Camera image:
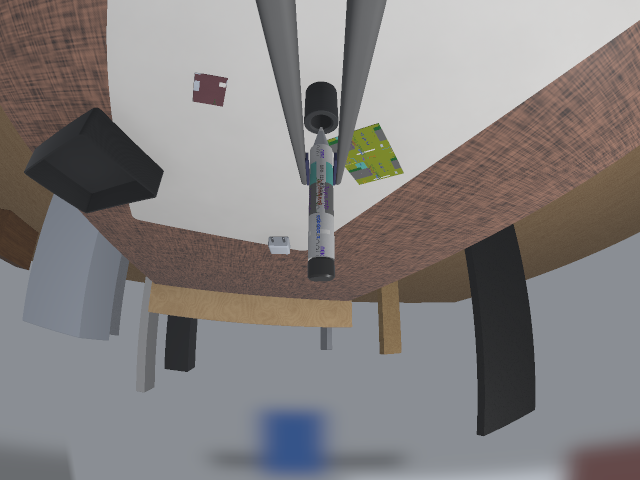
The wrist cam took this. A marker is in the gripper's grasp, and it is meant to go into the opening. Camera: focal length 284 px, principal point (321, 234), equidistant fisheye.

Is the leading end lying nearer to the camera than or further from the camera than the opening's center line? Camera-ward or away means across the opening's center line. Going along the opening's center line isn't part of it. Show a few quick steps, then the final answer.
Leading end at (321, 127), opening at (321, 123)
Gap along the axis ≈ 7.6 mm
Pushed straight in, it lands at (321, 119)
Its miss has a component of 3.6 px nearer to the camera
Scale that way ≈ 1.0 px/mm
Offset = 3.6 / 1.0 = 3.6 mm
Answer: nearer
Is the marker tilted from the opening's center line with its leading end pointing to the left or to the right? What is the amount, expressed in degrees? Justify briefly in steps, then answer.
Leading end at (321, 127)
50 mm back along its center line: (321, 190)
If it were straight, that would be at (321, 189)
The difference has a component of 0.0 px to the right
At about 1.72 px/mm, that's 0.0 / 1.72 = 0.0 mm
Its back end leans asin(0.0 / 50) = 0° that way
Answer: 0°
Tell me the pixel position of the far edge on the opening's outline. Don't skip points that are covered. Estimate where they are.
(321, 130)
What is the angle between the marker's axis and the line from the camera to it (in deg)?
47
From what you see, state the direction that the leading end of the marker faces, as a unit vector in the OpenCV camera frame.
[0.00, -0.93, 0.37]
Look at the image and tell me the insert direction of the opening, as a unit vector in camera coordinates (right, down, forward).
[0.00, -0.92, 0.39]
